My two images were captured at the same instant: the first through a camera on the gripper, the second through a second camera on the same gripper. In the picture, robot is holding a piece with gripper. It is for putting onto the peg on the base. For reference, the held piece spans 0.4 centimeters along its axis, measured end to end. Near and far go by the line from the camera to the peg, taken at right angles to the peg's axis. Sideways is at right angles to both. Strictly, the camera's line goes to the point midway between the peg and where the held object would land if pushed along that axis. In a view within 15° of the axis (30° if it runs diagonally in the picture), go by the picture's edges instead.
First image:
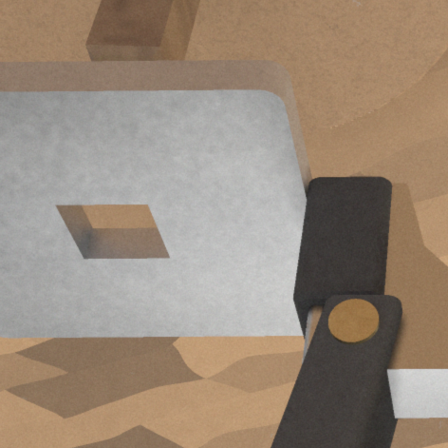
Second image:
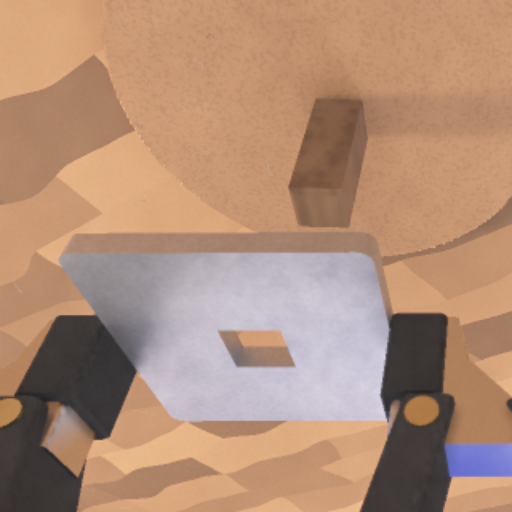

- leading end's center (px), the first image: [123, 201]
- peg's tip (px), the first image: [129, 77]
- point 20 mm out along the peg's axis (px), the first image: [90, 201]
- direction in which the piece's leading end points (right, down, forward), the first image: [0.00, -0.77, 0.63]
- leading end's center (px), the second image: [264, 328]
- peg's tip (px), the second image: [318, 211]
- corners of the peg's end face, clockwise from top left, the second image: [293, 194], [336, 196], [342, 227], [301, 226]
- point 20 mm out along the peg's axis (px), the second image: [296, 297]
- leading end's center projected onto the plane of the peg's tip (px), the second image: [292, 227]
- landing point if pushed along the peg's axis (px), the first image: [165, 54]

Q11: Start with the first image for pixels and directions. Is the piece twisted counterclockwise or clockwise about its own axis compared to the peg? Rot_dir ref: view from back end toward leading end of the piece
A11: counterclockwise

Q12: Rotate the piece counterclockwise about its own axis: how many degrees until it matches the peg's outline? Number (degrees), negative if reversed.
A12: -3

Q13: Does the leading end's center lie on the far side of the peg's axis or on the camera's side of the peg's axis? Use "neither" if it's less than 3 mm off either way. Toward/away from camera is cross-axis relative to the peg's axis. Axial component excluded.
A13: camera's side

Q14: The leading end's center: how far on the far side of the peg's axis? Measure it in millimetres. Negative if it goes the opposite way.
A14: -6

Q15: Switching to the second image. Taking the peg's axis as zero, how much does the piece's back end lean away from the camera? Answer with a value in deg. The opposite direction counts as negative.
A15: 0

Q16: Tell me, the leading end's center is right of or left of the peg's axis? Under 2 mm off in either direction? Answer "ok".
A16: left
